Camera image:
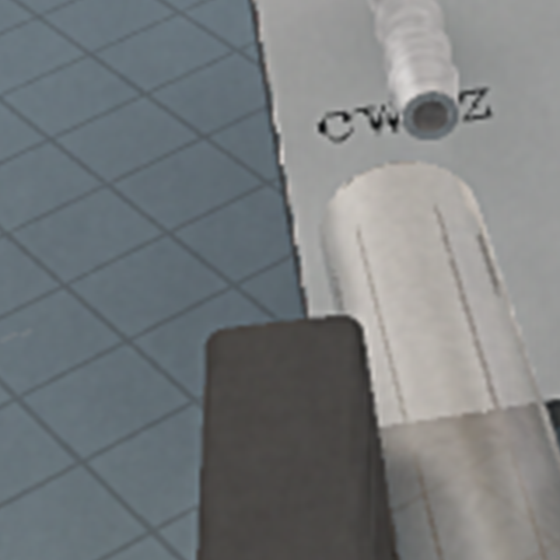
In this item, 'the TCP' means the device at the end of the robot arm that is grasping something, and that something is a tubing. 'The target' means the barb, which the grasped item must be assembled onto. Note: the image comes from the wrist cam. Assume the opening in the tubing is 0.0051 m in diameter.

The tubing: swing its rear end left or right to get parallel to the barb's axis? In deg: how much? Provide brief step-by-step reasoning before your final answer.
Leading end at [399, 227]
20 mm back along its center line: [459, 441]
If it were straight, that would be at [442, 446]
The difference has a component of 17.3 px right
At about 19.4 px/mm, that's 17.3 / 19.4 = 0.9 mm
Its rear end leans asin(0.9 / 20) = 3° that way, so its leading end points left
Answer: Left, 3°

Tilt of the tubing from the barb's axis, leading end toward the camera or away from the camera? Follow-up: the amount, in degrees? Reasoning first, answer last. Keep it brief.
If it were straight, the tubing would be seen about 35° from end-on
It's seen about 35° from end-on
Its rear end leans 35 - 35 = 0°
Answer: 0°
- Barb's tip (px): [430, 116]
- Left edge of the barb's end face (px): [402, 122]
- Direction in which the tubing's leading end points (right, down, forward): [-0.10, -0.56, 0.82]
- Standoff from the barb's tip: 11.9 mm
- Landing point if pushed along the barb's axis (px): [378, 119]
